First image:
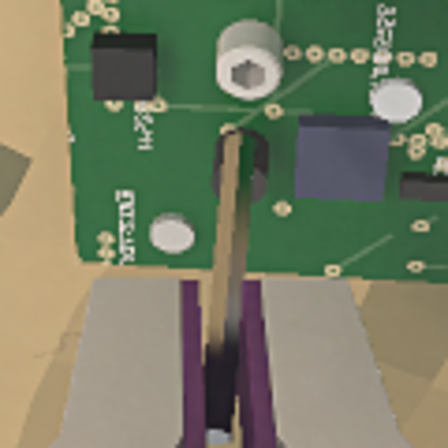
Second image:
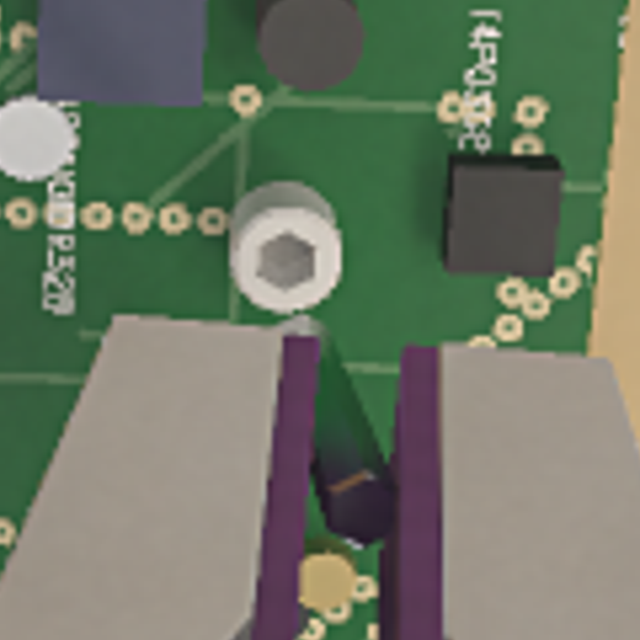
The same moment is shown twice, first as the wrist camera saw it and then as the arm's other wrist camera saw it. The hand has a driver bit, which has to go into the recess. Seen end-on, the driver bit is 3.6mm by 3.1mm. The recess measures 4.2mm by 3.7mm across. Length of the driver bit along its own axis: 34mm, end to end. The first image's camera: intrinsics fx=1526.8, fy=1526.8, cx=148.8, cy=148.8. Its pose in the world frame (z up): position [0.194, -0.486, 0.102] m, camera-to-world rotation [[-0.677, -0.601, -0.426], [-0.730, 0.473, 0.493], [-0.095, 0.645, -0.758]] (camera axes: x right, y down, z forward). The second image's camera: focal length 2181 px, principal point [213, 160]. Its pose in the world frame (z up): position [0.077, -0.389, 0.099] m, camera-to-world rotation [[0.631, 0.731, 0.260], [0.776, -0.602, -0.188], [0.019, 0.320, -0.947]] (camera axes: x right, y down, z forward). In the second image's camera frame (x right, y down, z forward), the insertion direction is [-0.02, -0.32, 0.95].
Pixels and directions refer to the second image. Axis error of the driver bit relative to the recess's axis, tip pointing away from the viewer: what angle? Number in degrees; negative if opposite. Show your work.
If it were straight, the driver bit would be seen about 24° from end-on
It's seen about 13° from end-on
Its tail end leans 24 - 13 = 11° toward the viewer, so its tip points away from the viewer
Answer: +11
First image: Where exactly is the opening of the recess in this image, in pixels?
[248, 75]
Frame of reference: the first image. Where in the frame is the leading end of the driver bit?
[240, 141]
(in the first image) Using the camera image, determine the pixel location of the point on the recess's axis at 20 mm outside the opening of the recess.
[238, 198]
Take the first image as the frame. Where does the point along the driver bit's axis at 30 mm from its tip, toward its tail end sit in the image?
[218, 397]
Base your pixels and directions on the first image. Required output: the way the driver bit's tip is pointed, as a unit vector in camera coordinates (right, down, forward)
[0.10, -0.78, 0.62]
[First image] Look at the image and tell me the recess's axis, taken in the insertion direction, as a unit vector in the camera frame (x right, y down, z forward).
[0.10, -0.64, 0.76]
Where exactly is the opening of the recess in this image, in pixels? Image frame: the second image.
[286, 261]
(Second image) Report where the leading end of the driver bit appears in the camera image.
[300, 341]
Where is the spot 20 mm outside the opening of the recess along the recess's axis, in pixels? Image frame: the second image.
[304, 394]
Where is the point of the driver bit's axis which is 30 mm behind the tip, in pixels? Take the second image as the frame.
[354, 485]
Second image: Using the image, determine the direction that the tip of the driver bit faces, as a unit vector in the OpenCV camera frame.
[-0.04, -0.13, 0.99]
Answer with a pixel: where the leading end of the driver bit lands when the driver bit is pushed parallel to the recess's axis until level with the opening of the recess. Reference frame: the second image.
[290, 267]
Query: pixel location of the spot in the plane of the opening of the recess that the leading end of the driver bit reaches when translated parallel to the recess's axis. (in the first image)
[246, 72]
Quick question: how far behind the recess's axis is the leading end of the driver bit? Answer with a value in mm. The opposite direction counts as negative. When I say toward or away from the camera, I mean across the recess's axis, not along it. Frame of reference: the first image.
-0.4
